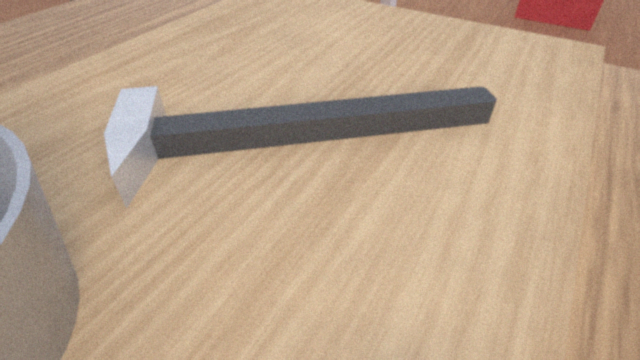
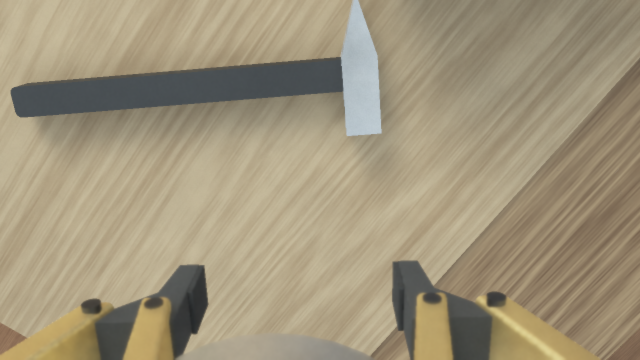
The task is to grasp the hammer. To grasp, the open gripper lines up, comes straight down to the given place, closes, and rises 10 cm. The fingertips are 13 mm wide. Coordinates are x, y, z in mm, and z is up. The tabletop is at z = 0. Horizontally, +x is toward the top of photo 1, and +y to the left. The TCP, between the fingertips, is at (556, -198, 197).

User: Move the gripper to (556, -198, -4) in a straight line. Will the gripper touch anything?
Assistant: Yes
